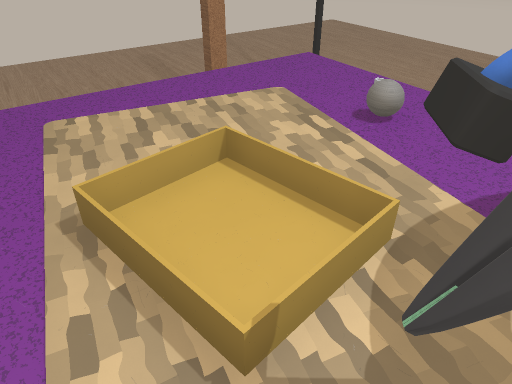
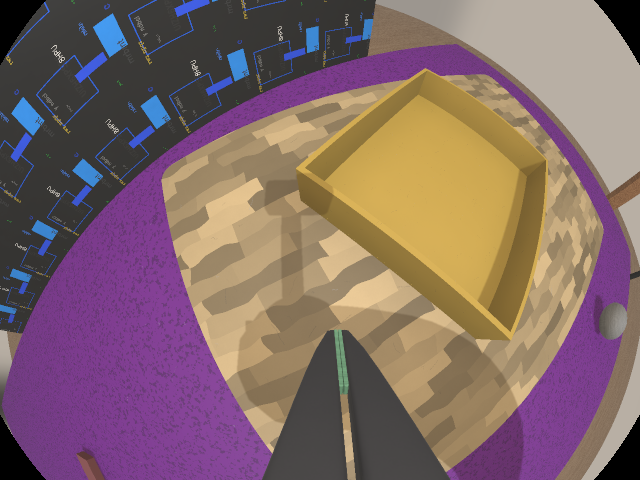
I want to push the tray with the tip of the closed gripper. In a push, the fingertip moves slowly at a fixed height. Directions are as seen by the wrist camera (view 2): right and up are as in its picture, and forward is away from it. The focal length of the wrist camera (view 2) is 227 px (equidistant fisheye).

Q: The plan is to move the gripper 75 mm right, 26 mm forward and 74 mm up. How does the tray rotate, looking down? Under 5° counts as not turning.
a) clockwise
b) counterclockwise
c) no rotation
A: c

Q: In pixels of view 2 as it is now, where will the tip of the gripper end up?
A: (438, 209)
